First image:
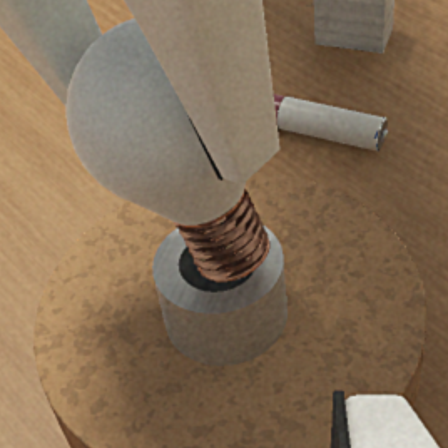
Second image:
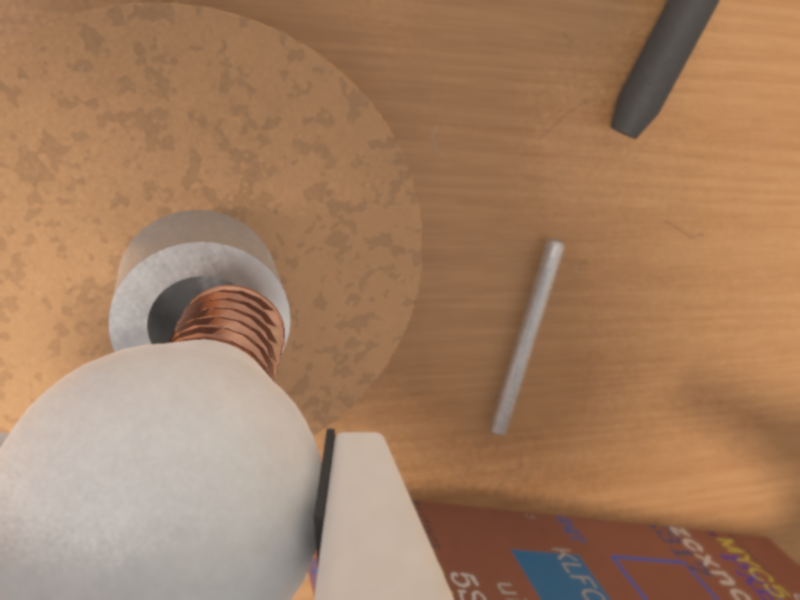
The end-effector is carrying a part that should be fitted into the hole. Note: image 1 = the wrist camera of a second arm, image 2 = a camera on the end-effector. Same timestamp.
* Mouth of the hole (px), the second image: (202, 325)

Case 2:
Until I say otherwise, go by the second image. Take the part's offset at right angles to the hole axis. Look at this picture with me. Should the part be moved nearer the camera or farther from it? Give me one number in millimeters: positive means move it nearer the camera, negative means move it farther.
-1 mm

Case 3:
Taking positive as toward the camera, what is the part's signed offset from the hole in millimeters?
+1 mm
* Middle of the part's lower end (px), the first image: (235, 256)
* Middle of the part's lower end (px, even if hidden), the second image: (235, 327)
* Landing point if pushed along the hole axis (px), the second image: (233, 316)
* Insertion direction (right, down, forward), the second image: [-0.28, -0.38, 0.88]
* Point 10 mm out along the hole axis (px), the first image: (212, 230)
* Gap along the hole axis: 5 mm

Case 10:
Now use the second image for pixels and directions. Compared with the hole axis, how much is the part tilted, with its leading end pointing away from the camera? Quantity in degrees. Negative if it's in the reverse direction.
-6

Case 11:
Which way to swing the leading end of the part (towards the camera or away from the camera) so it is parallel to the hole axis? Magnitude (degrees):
Away, 6°

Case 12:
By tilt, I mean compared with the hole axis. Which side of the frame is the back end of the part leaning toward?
Left

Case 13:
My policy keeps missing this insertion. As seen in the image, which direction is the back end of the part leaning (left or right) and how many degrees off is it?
Left, 16 degrees
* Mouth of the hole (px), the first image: (217, 261)
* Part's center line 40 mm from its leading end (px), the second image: (161, 512)
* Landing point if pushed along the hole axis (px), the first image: (237, 270)
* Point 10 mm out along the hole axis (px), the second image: (205, 351)
